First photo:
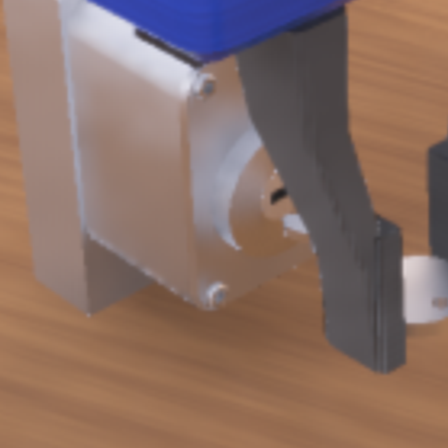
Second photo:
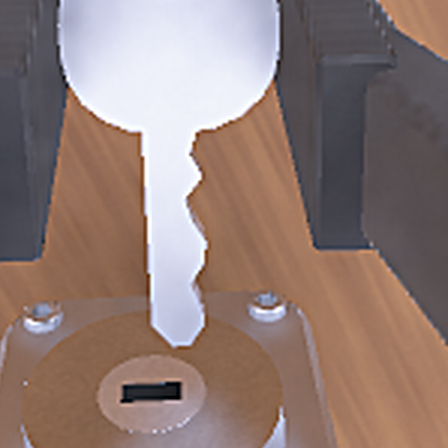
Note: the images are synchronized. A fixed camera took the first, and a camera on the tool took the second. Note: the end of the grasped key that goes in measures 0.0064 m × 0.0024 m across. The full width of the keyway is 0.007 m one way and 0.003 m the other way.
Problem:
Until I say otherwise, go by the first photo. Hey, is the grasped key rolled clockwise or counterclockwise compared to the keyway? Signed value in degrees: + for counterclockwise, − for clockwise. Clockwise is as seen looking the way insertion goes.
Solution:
0

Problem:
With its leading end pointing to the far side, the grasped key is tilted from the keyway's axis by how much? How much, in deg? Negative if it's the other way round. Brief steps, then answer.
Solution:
If it were straight, the grasped key would be seen about 52° from end-on
It's seen about 49° from end-on
Its back end leans 52 - 49 = 3° to the near side, so its leading end points to the far side
Final answer: +3

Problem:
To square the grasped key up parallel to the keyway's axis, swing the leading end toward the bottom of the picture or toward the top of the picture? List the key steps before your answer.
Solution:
Leading end at (286, 220)
30 mm back along its center line: (385, 277)
If it were straight, that would be at (388, 283)
The difference has a component of 4.1 px toward the top of the picture
At about 5.03 px/mm, that's 4.1 / 5.03 = 0.8 mm
Its back end leans asin(0.8 / 30) = 2° that way, so its leading end points toward the bottom of the picture
Final answer: Up

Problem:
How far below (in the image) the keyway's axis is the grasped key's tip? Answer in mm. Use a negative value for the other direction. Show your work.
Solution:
Leading end at (286, 220), keyway at (283, 192)
Gap along the axis ≈ 4.9 mm
Pushed straight in, it lands at (270, 210)
Its miss has a component of 22.4 px toward the bottom of the picture
Scale that way ≈ 4.85 px/mm
Offset = 22.4 / 4.85 = 4.6 mm
Final answer: +4.6
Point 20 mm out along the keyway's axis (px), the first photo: (350, 233)
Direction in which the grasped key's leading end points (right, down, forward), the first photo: [-0.69, -0.46, 0.56]
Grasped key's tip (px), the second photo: (180, 338)
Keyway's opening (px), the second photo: (151, 392)
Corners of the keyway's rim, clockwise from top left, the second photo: (121, 384), (181, 381), (182, 400), (120, 403)
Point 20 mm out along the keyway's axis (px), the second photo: (140, 240)
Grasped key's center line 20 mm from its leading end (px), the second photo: (175, 192)
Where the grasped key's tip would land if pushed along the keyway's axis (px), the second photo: (183, 373)
